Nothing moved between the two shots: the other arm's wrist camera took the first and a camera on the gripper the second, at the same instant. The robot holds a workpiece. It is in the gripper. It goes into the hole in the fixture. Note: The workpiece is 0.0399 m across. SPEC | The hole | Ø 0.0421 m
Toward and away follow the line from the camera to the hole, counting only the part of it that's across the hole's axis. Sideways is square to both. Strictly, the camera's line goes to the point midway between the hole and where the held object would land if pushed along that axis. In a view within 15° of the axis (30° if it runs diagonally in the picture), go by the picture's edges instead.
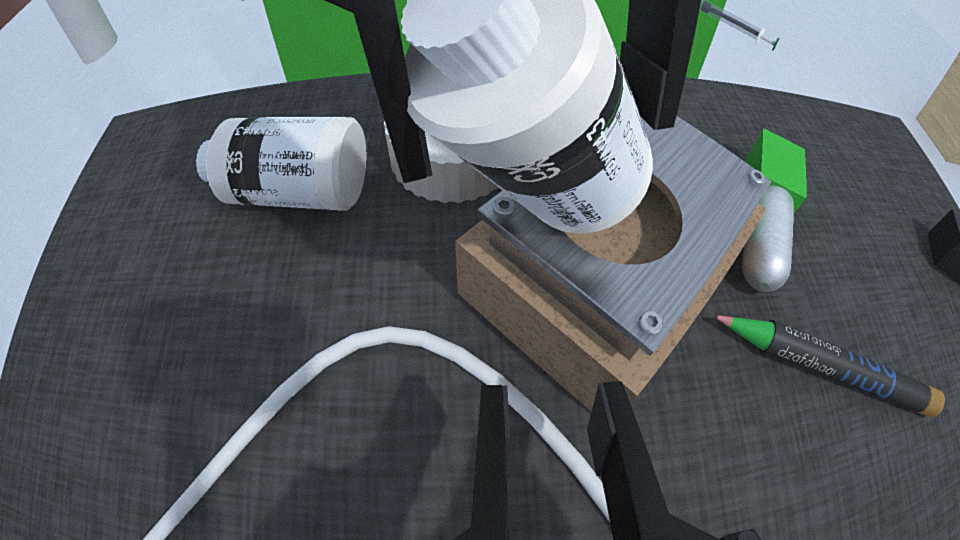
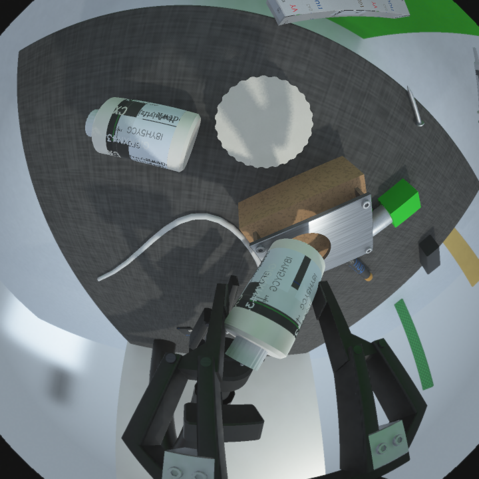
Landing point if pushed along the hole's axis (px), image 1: (579, 192)
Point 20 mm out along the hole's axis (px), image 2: (312, 275)
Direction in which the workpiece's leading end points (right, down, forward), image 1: [0.46, 0.17, 0.87]

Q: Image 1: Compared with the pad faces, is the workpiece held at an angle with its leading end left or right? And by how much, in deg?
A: Right, 30°

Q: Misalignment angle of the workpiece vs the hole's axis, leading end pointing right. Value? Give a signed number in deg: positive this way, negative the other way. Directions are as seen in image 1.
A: 18

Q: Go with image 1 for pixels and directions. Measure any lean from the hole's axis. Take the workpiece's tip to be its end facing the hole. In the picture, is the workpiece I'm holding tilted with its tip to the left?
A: No
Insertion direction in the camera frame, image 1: [-0.02, 0.52, 0.85]
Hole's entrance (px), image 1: (619, 206)
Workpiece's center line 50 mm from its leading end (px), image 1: (519, 79)
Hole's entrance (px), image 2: (305, 253)
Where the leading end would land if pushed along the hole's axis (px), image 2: (294, 246)
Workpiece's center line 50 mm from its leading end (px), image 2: (264, 323)
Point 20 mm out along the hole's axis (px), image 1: (636, 160)
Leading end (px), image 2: (298, 257)
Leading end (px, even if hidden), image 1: (585, 169)

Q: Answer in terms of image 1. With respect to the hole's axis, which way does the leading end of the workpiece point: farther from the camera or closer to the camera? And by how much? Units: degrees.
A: Farther, 30°

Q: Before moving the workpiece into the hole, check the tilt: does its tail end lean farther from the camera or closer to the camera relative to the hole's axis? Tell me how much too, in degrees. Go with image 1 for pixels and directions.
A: Closer, 30°

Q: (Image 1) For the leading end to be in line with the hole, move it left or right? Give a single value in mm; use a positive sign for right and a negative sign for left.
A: 13.0
